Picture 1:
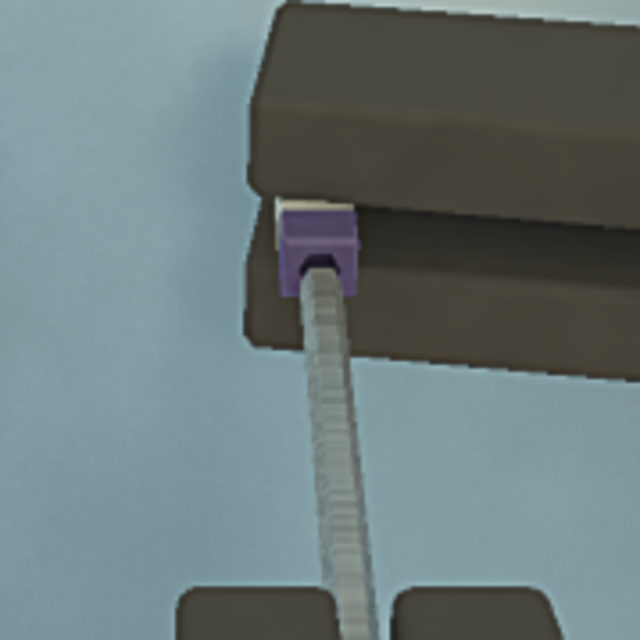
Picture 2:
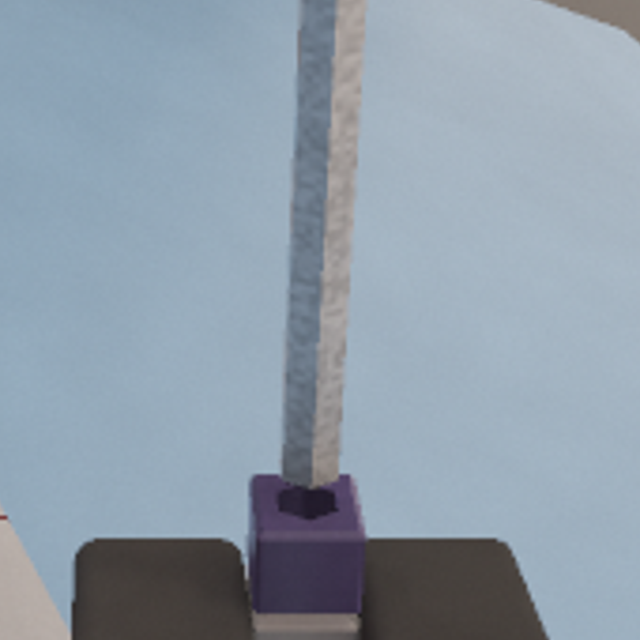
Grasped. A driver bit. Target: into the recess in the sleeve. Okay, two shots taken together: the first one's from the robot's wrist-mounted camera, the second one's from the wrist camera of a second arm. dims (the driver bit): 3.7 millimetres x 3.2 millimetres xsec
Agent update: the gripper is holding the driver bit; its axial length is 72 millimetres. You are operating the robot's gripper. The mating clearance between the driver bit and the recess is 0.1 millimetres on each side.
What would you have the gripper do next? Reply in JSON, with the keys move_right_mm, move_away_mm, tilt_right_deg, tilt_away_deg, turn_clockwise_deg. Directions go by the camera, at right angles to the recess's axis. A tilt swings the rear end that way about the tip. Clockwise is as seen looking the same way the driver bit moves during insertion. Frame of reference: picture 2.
{"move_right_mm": 0.0, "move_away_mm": 0.0, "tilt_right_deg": 0, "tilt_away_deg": 0, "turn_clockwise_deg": 0}
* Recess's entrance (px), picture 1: [319, 270]
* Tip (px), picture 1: [320, 281]
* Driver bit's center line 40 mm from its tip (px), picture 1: [348, 585]
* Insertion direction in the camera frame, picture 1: [-0.02, -0.56, 0.83]
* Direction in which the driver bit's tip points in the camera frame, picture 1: [-0.02, -0.56, 0.83]
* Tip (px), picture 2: [308, 474]
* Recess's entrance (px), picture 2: [306, 501]
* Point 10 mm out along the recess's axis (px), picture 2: [314, 349]
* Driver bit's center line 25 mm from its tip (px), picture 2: [329, 62]
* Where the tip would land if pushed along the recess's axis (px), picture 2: [306, 501]
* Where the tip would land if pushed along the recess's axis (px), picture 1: [319, 270]
